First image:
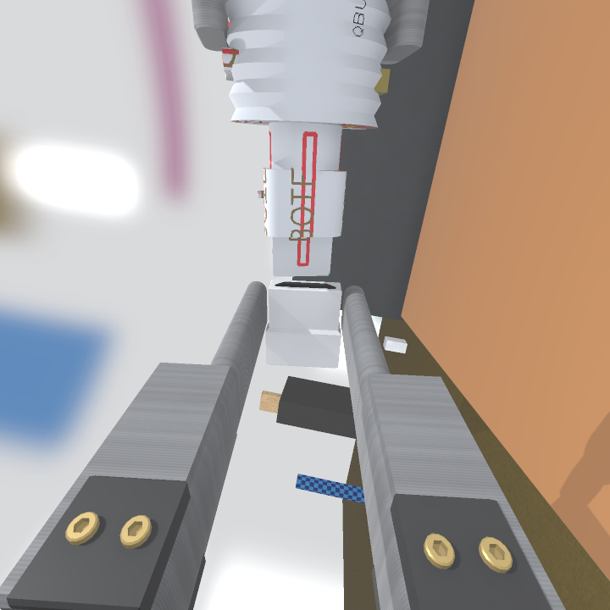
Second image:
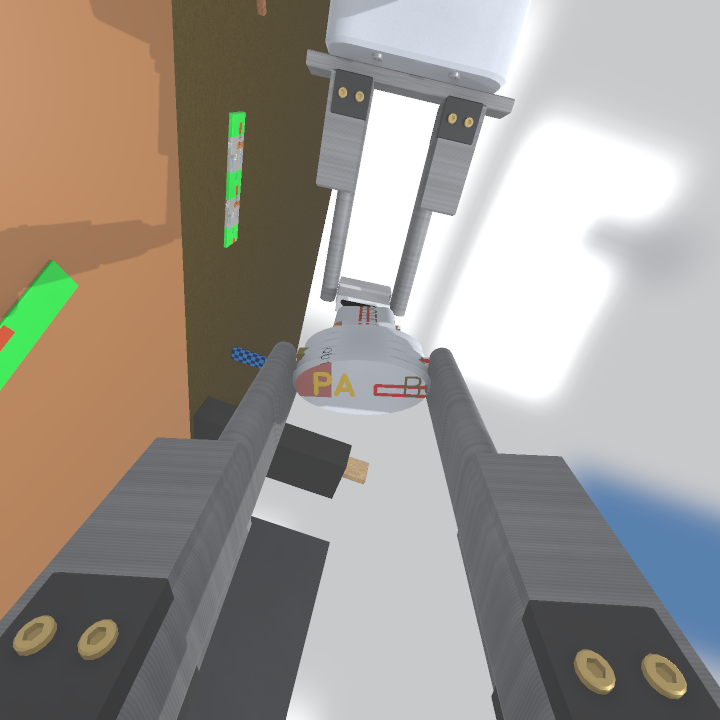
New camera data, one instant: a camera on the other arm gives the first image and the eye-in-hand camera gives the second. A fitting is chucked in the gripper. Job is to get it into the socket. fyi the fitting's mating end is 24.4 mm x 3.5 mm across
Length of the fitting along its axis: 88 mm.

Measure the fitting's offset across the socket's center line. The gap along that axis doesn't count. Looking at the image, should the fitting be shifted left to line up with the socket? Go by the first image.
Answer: No
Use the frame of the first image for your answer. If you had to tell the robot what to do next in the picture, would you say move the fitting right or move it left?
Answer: I'd say move it right.
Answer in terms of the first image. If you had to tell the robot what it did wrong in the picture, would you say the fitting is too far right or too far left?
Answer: I'd say it's too far left.
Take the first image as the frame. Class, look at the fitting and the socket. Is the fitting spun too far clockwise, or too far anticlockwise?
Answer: anticlockwise
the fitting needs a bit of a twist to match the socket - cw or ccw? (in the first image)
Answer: cw
